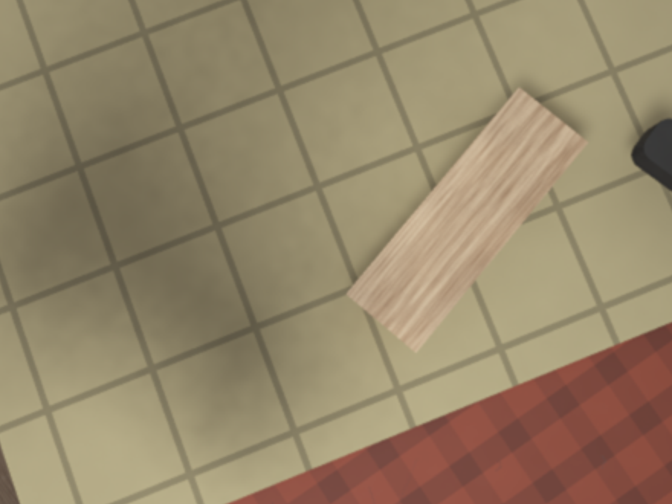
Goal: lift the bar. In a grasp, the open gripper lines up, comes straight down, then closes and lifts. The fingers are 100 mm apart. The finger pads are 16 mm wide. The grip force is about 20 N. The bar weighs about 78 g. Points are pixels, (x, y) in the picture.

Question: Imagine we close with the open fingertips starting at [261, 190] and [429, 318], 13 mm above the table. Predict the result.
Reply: A finger hits the bar on the way in.
